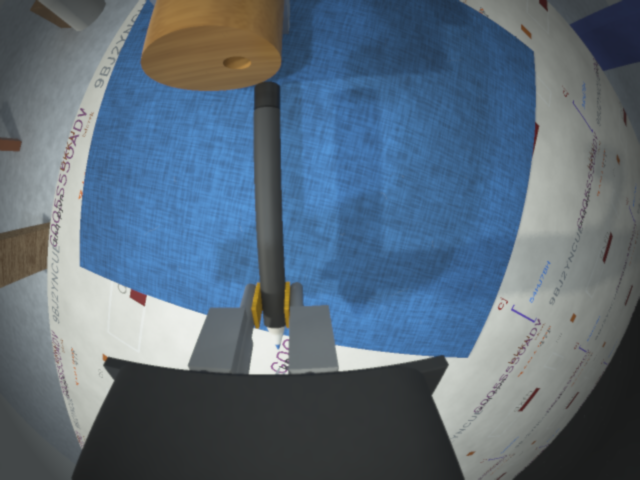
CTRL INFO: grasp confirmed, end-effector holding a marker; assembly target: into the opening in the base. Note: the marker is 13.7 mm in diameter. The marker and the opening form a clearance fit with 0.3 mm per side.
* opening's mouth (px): (236, 63)
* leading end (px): (267, 85)
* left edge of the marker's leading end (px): (256, 85)
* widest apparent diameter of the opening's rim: 28 px
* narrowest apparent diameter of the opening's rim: 13 px
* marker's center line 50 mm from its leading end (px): (267, 178)
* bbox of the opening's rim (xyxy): [222, 56, 251, 69]
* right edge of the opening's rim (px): (251, 63)
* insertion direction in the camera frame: [0.00, -0.98, -0.19]
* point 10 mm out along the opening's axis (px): (235, 79)
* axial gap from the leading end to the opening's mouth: 10 mm
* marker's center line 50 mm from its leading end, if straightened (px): (265, 178)
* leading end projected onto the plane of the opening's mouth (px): (268, 69)
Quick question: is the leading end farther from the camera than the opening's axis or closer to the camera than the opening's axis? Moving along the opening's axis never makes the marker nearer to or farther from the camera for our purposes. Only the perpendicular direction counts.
farther
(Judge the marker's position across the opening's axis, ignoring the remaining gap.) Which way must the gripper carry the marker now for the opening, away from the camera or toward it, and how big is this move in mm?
Toward the camera, 7 mm.
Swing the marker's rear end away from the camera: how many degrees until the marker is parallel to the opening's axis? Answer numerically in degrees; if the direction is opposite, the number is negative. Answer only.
0
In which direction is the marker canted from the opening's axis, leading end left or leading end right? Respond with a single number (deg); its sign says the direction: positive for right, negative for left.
-1
